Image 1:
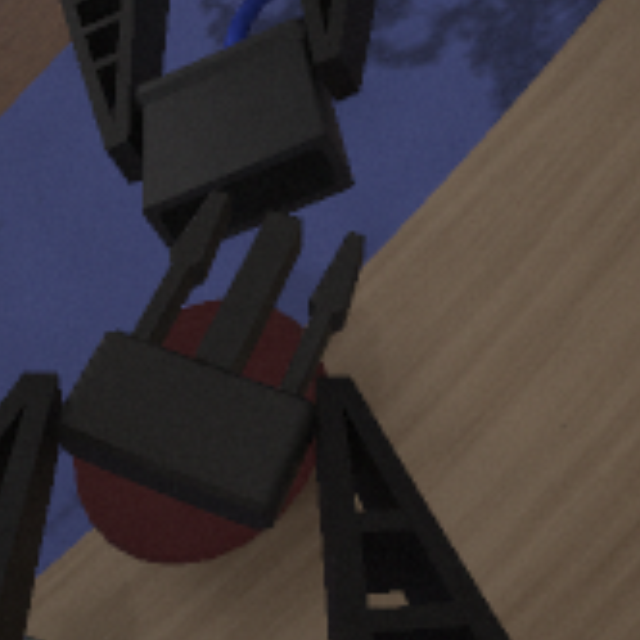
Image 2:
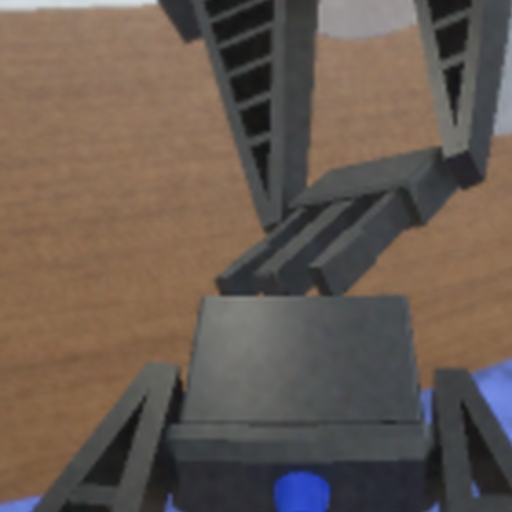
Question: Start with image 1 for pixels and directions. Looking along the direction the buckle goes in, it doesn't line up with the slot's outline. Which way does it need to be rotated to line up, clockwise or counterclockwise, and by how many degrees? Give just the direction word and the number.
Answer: counterclockwise 25.5

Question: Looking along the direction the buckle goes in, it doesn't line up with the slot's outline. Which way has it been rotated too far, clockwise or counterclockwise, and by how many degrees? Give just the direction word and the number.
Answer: clockwise 25.5

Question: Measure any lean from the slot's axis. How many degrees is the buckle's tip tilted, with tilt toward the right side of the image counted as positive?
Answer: 28.9°

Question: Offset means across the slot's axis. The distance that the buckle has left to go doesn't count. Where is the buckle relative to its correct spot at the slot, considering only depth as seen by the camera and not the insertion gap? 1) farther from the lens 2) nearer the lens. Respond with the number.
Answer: 2

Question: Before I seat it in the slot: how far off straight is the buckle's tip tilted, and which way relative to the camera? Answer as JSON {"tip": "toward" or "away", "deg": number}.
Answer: {"tip": "toward", "deg": 10.5}

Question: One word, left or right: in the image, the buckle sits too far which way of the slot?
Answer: right

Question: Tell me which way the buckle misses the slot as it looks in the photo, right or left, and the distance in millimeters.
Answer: Right, 5.4 millimeters

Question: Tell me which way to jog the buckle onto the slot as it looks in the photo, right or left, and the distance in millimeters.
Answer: Left, 5.4 millimeters
